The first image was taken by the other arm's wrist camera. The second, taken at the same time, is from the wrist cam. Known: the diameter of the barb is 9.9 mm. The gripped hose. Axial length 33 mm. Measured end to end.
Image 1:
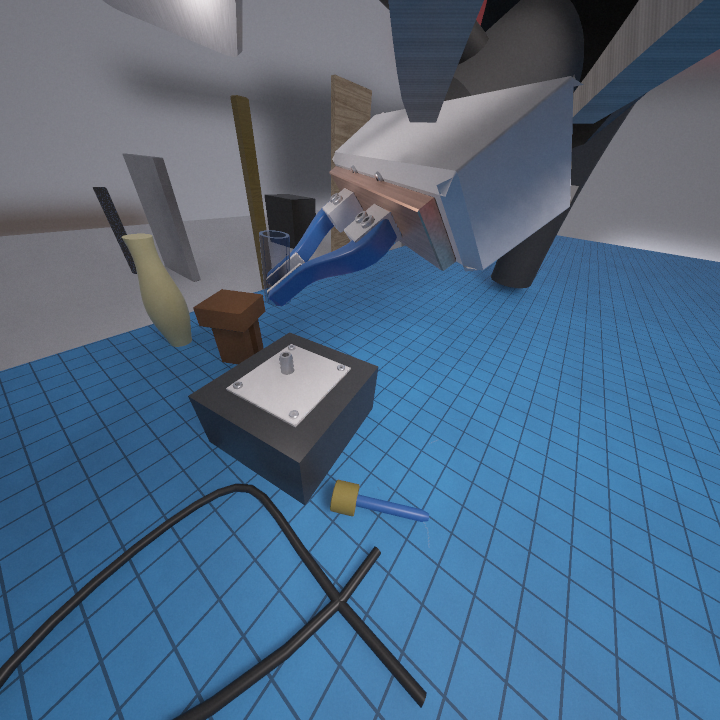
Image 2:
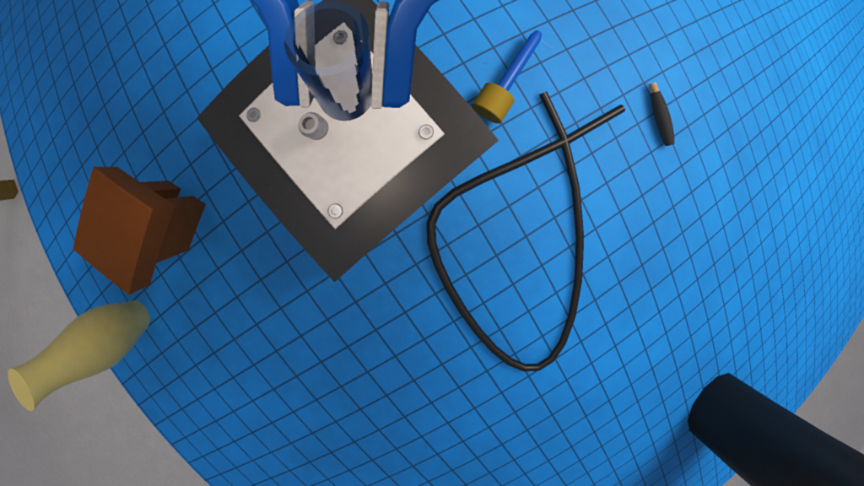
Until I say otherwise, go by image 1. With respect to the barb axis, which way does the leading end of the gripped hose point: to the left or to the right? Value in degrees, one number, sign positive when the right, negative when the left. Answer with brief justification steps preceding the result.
Leading end at [278, 300]
30 mm back along its center line: [274, 240]
If it were straight, that would be at [270, 239]
The difference has a component of 4.4 px to the right
At about 2.26 px/mm, that's 4.4 / 2.26 = 1.9 mm
Its rear end leans asin(1.9 / 30) = 4° that way, so its leading end points to the left
=> -4
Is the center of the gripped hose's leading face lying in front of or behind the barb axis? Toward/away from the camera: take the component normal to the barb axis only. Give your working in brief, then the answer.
Image 1: leading end at [278, 300], barb at [285, 354]
Image 2: leading end at [346, 94], barb at [308, 123]
Let g be the gap along the axis, d the offset away from image 1's camera, and s the offset to the right in image 1
s ≈ -0.1 mm
In image 1 it looks 29.3 mm out along the axis: 0.81 g + 0.58 d = 29.3
In image 2 it looks -4.0 mm out along the axis: 0.28 g + 0.85 d + 0.45 s = -4.0
Solving: g = 51.7 mm, d = -21.7 mm
=> in front
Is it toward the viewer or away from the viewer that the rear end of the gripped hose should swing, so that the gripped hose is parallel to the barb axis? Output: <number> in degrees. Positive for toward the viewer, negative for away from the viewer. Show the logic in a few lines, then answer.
If it were straight, the gripped hose would be seen about 66° from end-on
It's seen about 64° from end-on
Its rear end leans 66 - 64 = 2° toward the viewer, so its leading end points away from the viewer
=> -2
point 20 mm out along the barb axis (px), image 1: [282, 330]
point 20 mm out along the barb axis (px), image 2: [293, 114]
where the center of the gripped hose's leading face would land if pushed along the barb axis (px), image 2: [366, 124]
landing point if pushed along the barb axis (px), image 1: [288, 374]
